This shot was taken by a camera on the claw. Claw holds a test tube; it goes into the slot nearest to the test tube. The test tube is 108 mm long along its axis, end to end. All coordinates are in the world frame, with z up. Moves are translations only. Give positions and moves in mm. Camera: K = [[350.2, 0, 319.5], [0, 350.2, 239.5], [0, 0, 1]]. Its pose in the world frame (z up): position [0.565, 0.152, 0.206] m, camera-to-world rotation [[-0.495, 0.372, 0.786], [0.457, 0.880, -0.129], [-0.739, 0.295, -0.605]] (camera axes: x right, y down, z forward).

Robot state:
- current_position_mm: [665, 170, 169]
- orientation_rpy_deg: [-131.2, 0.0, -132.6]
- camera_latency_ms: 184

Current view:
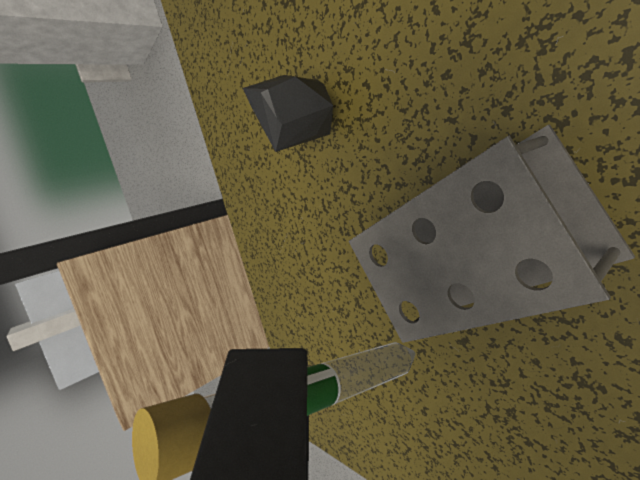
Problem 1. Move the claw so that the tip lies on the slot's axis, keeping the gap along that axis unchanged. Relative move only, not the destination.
[1, -6, 0]

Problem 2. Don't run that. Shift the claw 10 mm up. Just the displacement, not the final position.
[0, 0, 10]
